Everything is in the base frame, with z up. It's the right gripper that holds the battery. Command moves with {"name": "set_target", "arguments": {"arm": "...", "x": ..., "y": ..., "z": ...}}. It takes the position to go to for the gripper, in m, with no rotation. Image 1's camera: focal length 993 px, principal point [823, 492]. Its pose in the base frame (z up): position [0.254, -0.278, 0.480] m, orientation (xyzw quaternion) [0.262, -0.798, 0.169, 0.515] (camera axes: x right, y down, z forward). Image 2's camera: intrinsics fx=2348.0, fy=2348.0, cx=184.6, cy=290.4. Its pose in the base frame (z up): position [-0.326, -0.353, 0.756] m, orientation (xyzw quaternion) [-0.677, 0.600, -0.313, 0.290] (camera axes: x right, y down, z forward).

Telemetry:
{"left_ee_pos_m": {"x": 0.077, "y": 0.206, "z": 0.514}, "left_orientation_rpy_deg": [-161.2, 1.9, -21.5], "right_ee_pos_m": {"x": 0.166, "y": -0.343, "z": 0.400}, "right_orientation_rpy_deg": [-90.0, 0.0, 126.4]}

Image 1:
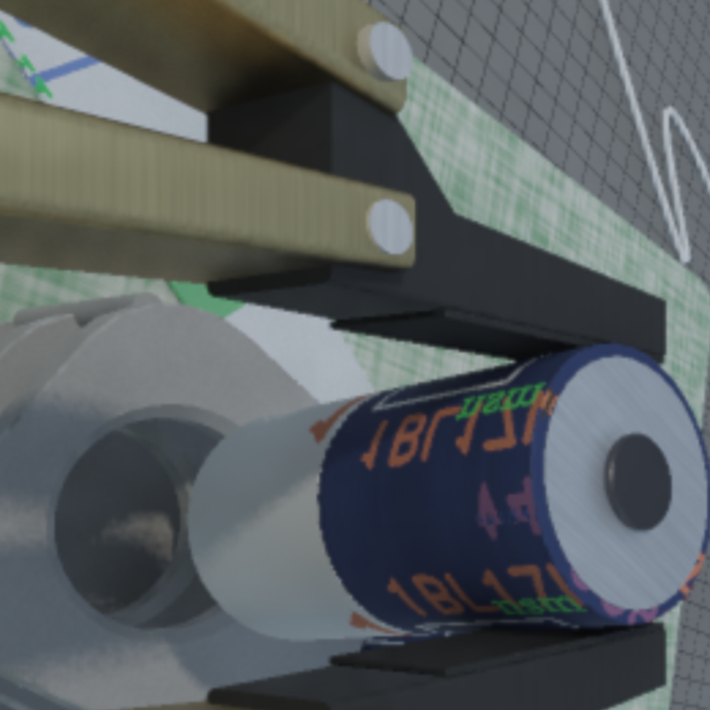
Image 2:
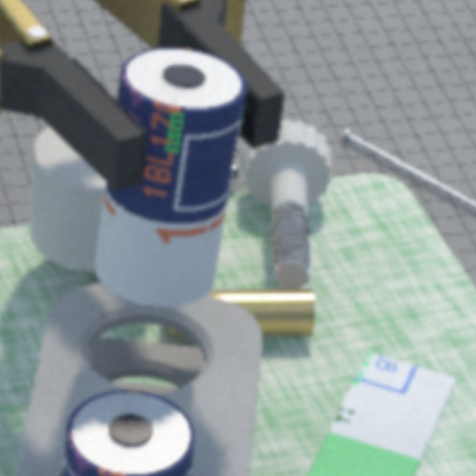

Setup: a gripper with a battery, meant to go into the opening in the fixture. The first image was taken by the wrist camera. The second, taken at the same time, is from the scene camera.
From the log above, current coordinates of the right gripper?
{"x": 0.166, "y": -0.343, "z": 0.400}
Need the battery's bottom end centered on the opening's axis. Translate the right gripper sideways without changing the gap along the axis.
{"name": "set_target", "arguments": {"arm": "right", "x": 0.166, "y": -0.343, "z": 0.400}}
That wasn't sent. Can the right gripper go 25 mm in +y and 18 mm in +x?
{"name": "set_target", "arguments": {"arm": "right", "x": 0.184, "y": -0.318, "z": 0.400}}
